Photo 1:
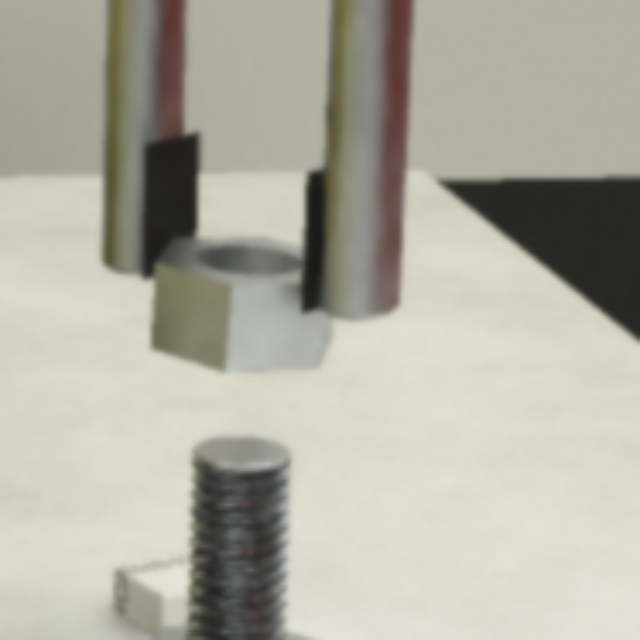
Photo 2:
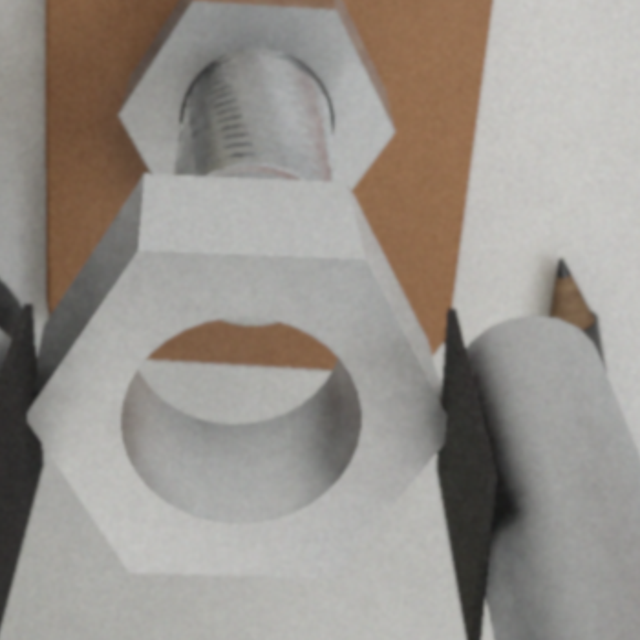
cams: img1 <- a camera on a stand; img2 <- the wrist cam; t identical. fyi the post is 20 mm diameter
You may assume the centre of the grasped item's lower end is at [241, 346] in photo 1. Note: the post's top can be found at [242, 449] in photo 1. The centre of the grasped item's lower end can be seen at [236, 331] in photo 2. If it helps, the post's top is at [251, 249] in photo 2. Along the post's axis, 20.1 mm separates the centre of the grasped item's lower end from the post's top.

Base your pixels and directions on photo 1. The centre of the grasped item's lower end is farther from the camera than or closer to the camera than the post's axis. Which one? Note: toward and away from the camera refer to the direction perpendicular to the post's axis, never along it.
Farther
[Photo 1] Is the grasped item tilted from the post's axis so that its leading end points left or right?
Left
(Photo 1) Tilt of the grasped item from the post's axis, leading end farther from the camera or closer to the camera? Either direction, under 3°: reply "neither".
neither
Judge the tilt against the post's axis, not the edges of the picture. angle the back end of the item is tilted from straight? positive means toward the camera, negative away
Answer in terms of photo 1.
+2°
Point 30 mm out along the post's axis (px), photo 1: [247, 297]
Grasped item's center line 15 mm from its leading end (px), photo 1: [247, 270]
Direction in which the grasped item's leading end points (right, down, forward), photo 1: [-0.06, 0.95, 0.29]
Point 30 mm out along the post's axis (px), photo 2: [246, 387]
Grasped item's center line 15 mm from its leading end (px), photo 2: [240, 412]
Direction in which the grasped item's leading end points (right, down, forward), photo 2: [-0.03, -0.44, 0.90]
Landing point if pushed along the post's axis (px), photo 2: [241, 245]
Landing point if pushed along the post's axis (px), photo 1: [238, 448]
